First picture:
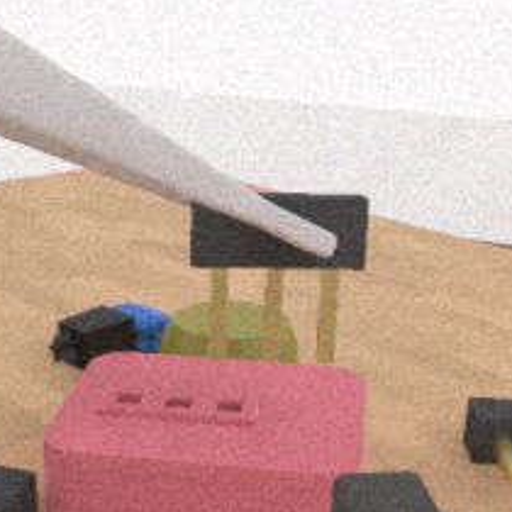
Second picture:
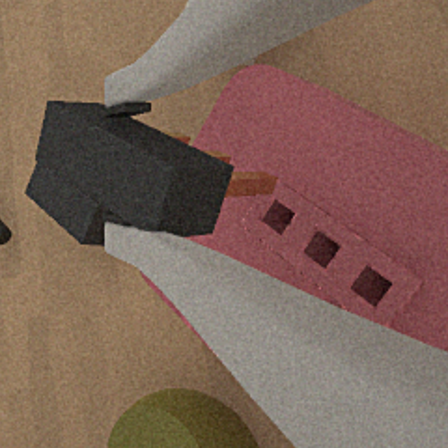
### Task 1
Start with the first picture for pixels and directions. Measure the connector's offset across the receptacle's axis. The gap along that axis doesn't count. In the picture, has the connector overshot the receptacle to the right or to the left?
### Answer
It has overshot to the right.
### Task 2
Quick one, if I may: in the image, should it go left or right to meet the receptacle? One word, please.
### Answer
left
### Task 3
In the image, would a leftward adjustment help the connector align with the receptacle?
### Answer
Yes
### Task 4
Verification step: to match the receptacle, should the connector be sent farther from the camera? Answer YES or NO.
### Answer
YES
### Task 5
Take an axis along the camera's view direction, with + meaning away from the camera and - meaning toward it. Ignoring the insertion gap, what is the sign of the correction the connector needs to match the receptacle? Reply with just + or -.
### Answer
+
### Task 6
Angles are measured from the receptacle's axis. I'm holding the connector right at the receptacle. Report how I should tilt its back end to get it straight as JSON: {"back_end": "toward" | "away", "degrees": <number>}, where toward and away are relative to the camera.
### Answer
{"back_end": "toward", "degrees": 9}
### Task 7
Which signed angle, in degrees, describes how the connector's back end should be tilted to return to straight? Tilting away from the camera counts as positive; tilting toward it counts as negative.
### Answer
-9°
